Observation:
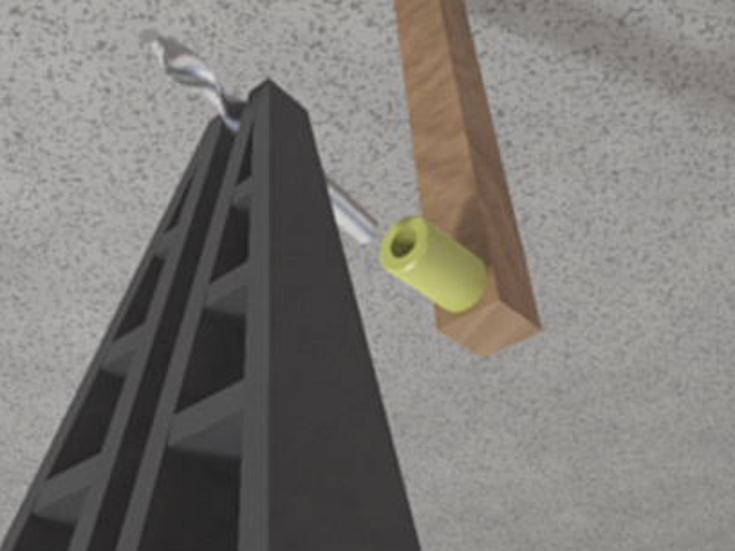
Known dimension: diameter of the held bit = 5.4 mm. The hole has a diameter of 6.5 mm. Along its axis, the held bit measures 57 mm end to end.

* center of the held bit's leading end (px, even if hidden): (367, 231)
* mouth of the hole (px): (403, 242)
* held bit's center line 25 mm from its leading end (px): (288, 160)
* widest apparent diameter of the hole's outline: 34 px
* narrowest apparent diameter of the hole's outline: 23 px
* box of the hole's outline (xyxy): [390, 227, 417, 258]
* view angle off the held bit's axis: 44 degrees
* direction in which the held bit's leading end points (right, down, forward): [0.50, 0.54, 0.68]
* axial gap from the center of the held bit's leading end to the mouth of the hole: 7.3 mm
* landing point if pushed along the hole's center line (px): (392, 248)

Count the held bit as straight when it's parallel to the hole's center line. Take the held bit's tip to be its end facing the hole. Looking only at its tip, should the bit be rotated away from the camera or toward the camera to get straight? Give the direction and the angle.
Toward the camera, 8°

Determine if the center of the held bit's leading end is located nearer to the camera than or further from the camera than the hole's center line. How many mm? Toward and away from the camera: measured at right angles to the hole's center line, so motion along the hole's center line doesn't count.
1.7 mm further

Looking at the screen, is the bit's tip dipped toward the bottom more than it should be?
Yes
